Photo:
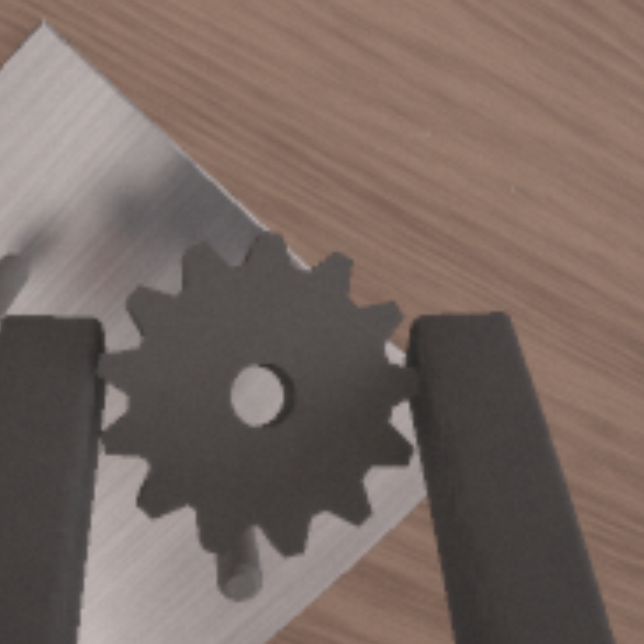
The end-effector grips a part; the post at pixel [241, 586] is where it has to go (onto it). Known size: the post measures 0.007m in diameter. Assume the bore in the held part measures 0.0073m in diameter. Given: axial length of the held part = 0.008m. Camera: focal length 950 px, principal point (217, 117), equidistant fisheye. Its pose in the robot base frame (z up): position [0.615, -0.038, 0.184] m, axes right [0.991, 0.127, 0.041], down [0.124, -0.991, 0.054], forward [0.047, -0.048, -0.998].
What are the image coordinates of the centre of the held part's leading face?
(253, 396)
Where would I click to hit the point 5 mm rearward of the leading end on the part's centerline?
(259, 395)
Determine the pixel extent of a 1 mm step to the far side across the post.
5.4
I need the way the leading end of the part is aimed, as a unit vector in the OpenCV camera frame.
[-0.11, 0.29, 0.95]
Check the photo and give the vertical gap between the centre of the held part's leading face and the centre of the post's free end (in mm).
20.4
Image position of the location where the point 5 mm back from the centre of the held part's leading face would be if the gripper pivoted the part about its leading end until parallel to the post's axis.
(256, 410)
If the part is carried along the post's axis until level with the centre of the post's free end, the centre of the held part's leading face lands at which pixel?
(241, 347)
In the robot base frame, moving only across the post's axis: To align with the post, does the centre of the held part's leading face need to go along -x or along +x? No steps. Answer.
+x
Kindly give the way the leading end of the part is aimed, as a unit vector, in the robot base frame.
[-0.03, -0.35, -0.94]
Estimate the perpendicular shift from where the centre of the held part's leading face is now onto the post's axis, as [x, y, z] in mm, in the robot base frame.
[5.2, -39.1, 0.0]
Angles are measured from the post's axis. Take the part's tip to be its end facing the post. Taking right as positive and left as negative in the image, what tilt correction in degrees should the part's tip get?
6.8°
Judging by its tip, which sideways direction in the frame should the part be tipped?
Right
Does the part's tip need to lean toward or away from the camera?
It needs to lean toward the camera.
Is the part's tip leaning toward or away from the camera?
It's leaning away from the camera.
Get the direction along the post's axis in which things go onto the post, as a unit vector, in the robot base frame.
[0.00, 0.00, -1.00]
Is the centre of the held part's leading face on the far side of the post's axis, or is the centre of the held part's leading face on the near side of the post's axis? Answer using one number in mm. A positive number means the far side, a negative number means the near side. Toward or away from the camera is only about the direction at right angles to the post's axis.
-39.0
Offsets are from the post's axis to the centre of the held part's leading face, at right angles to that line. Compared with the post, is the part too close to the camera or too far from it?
Too close
